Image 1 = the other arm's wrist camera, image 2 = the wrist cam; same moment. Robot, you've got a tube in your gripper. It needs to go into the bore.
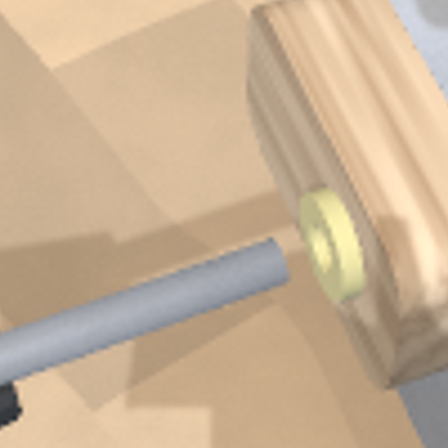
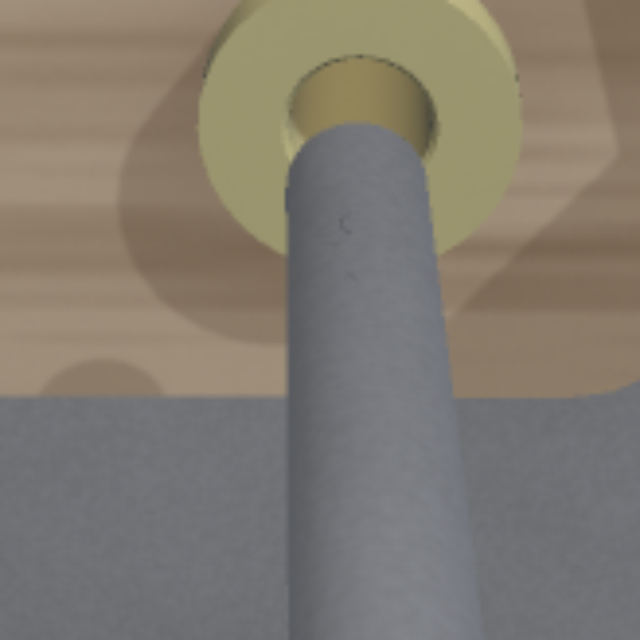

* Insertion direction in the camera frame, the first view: [0.93, -0.24, 0.28]
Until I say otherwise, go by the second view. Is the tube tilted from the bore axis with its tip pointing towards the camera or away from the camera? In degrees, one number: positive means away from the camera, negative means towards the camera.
0.1
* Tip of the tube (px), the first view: (279, 260)
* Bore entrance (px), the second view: (359, 128)
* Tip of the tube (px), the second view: (356, 187)
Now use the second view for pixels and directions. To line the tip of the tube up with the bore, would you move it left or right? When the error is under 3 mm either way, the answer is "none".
none
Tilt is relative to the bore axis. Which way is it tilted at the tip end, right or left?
left
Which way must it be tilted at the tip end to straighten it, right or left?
right
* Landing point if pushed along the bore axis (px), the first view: (320, 247)
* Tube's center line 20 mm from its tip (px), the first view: (172, 298)
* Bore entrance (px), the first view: (321, 248)
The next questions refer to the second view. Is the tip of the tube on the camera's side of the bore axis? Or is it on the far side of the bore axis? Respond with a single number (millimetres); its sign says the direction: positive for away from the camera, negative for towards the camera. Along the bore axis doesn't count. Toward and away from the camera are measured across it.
0.0
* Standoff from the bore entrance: 8.0 mm
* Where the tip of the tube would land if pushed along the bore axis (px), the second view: (358, 127)
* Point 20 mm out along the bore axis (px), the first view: (214, 281)
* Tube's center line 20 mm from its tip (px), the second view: (368, 367)
